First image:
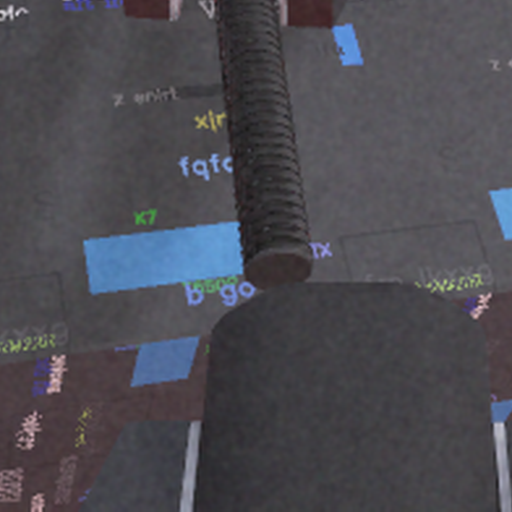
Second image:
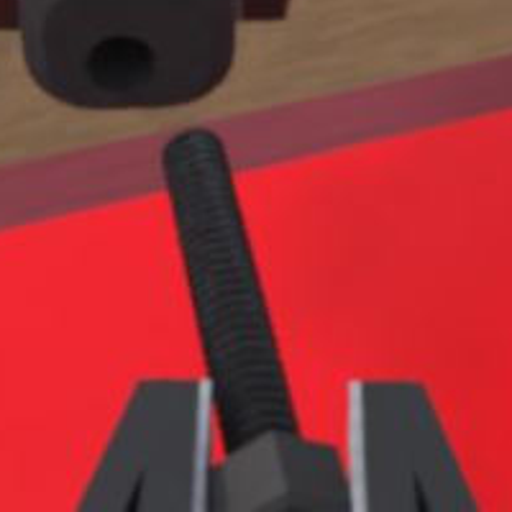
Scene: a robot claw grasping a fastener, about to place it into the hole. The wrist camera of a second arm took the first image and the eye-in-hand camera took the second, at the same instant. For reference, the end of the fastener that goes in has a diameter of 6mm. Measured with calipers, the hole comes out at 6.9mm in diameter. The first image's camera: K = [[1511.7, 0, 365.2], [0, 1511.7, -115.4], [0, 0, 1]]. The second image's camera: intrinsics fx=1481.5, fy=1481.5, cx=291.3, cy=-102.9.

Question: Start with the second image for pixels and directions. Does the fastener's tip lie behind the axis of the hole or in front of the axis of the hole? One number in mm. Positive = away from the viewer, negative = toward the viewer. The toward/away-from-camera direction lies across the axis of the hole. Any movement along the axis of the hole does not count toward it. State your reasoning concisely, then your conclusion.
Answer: The second image: tip at (192,150), hole at (121,65)
The first image: tip at (278,272), hole at (357,346)
Let g be the gap along the axis, d the offset away from the second image's camera, and s the offset to the right in the second image
s ≈ 6.7 mm
In the second image it looks 7.4 mm out along the axis: 0.6 g + 0.8 d - 0.03 s = 7.4
In the first image it looks 5.8 mm out along the axis: 0.86 g - 0.51 d - 0.04 s = 5.8
Solving: g = 8.8 mm, d = 2.9 mm
Final answer: +2.9

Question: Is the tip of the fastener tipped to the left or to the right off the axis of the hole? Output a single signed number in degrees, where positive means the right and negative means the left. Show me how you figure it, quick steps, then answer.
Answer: Tip at (192,150)
30 mm back along its center line: (255,411)
If it were straight, that would be at (194,418)
The difference has a component of 60.9 px to the right
At about 13.55 px/mm, that's 60.9 / 13.55 = 4.5 mm
Its tail end leans asin(4.5 / 30) = 9° that way, so its tip points to the left
Final answer: -9
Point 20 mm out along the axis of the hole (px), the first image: (358,137)
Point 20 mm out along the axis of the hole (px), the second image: (113,211)
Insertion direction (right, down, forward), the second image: [-0.06, -0.51, 0.86]
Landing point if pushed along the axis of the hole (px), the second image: (191,90)
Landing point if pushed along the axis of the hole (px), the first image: (274,369)
